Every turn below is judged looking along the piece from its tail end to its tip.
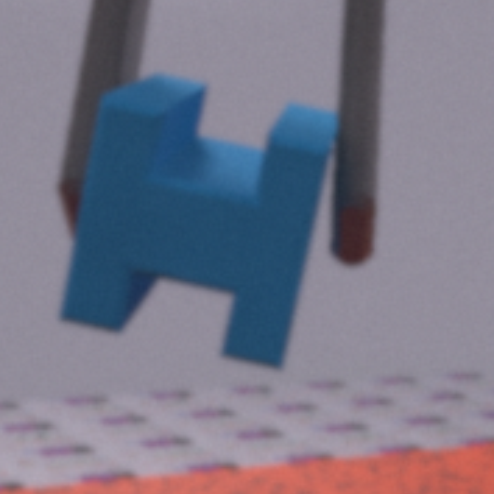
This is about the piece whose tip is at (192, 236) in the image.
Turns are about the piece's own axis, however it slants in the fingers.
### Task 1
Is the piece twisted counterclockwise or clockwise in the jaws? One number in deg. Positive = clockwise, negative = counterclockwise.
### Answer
-9.8
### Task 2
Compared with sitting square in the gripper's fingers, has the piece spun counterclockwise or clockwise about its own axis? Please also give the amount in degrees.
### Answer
Counterclockwise, 9.8°
